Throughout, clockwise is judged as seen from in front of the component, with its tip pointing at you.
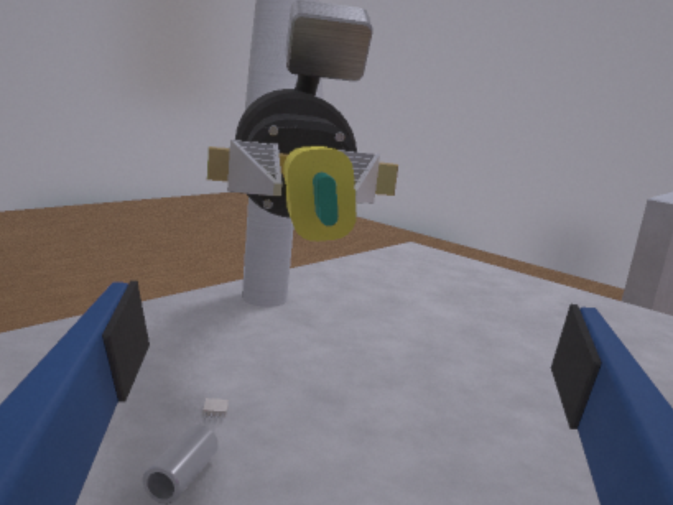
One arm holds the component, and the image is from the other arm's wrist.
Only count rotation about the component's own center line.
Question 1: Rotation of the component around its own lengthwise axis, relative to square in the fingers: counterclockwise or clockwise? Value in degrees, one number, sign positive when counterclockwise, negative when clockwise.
10
